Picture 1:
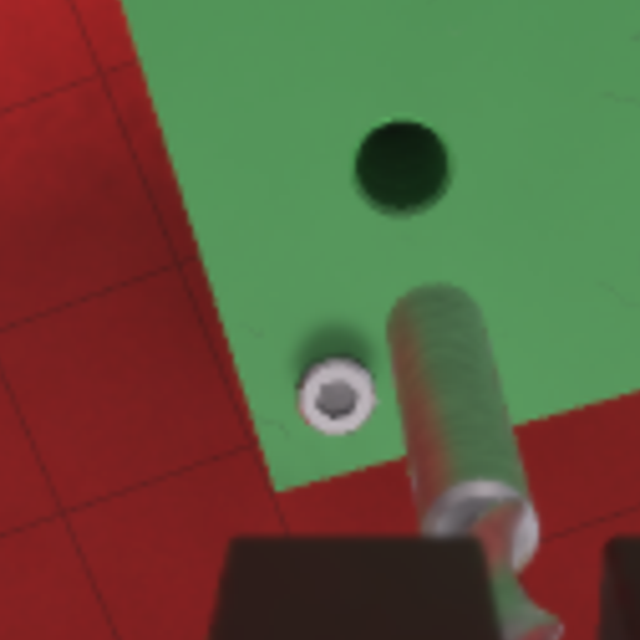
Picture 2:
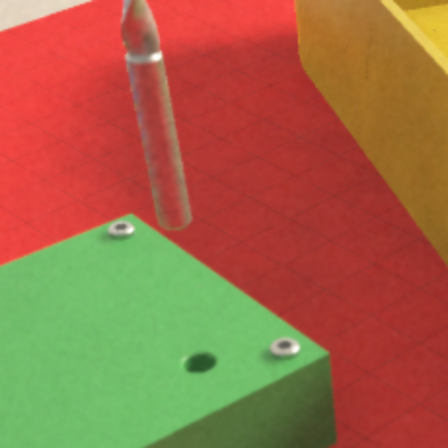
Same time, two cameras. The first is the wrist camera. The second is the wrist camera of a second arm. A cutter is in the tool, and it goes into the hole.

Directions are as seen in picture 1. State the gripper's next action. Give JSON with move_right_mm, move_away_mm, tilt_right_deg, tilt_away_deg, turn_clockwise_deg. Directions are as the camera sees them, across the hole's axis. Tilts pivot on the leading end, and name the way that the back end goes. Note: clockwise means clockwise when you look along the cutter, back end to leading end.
{"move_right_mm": 0.0, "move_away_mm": 0.0, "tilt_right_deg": 0, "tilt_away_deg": 1, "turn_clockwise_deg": 0}
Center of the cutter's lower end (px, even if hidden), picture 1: (434, 327)
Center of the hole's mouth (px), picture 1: (401, 166)
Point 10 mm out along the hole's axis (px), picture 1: (412, 220)
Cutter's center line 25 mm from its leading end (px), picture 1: (474, 508)
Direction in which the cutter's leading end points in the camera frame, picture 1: [0.00, -0.40, 0.92]
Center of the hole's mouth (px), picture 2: (198, 362)
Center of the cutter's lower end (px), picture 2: (175, 223)
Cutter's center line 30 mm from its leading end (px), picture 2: (141, 42)
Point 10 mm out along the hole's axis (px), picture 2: (190, 314)
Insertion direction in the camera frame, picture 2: [0.00, 0.75, 0.66]
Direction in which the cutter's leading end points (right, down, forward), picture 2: [0.02, 0.75, 0.66]
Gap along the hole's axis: 27.5 mm
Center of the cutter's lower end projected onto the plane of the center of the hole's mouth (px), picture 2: (198, 362)
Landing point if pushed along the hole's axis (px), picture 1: (401, 166)
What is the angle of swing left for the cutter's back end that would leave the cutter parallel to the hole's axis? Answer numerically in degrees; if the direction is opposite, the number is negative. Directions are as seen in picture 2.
-1
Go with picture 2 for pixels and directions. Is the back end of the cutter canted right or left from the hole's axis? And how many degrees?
Left, 1°
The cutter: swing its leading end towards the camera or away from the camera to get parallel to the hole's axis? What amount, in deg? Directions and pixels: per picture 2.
0°
